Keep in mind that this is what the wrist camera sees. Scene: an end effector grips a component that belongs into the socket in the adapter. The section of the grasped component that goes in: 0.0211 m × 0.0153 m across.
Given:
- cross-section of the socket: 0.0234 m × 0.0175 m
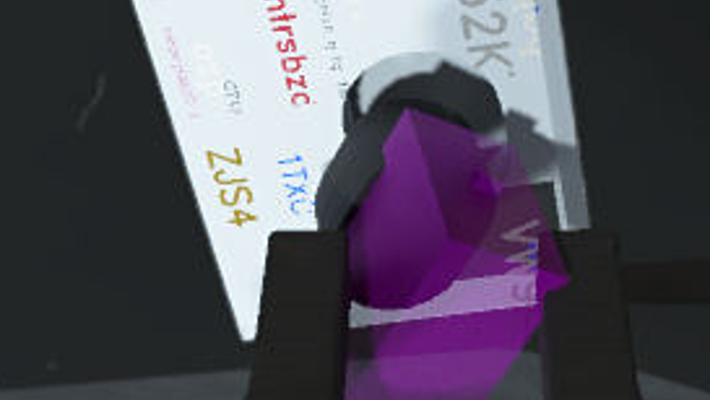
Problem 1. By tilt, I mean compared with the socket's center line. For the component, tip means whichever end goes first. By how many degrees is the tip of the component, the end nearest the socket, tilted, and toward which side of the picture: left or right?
11° to the left

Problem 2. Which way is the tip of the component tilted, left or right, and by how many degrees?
Left, 11 degrees

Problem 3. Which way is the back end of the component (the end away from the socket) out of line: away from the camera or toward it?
Toward it

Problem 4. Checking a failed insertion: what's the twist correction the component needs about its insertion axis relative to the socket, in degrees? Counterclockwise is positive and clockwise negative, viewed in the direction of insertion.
39°

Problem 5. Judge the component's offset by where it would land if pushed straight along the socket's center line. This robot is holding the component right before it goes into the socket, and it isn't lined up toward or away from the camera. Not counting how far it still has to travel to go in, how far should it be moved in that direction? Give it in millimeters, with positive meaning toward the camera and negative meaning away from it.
+3 mm

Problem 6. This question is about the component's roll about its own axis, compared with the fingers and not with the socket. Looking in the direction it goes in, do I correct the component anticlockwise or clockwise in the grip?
anticlockwise

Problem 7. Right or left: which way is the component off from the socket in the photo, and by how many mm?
Left, 4 mm

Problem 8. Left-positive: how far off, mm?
4 mm

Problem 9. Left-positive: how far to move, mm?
-4 mm
